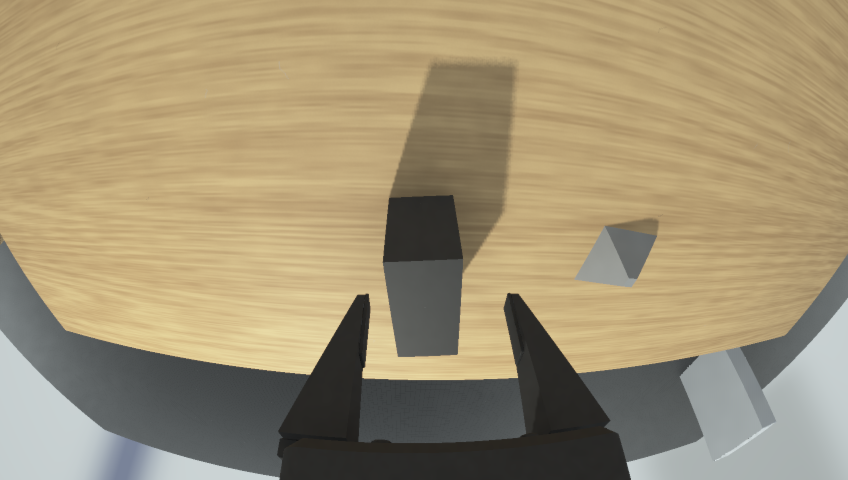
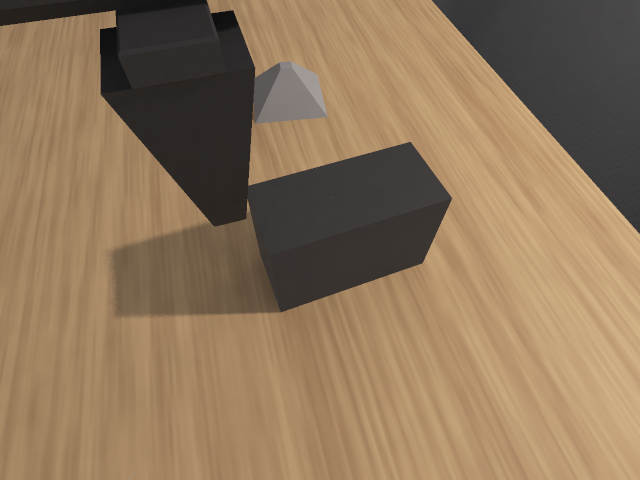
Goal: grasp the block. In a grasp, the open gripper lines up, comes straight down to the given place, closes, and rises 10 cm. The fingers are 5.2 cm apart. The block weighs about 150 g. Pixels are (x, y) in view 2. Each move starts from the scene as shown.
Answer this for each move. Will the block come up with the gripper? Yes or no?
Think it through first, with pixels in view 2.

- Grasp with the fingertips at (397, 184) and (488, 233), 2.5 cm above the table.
Way in: a finger hits the block at (401, 148).
Answer: No

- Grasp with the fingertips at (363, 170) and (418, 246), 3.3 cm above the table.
Way in: clear.
The fingers overlap it by 2.2 cm from their tips.
Width at the pads: 3.6 cm
Once gripped, the pads press on it head-on.
Weight: about 150 g
Center of mass: (343, 229), 2.5 cm horizontally from the middle of where it's gripped
The pads can hold that.
Answer: Yes

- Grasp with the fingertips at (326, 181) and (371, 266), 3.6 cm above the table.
Way in: clear.
The fingers overlap it by 1.9 cm from their tips.
Width at the pads: 3.6 cm
Once gripped, the pads press on it head-on.
Weight: about 150 g
Center of mass: (343, 229), 0.1 cm horizontally from the middle of where it's gripped
The pads can hold that.
Answer: Yes

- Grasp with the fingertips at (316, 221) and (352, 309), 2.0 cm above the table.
Way in: a finger hits the block at (306, 176).
Answer: No
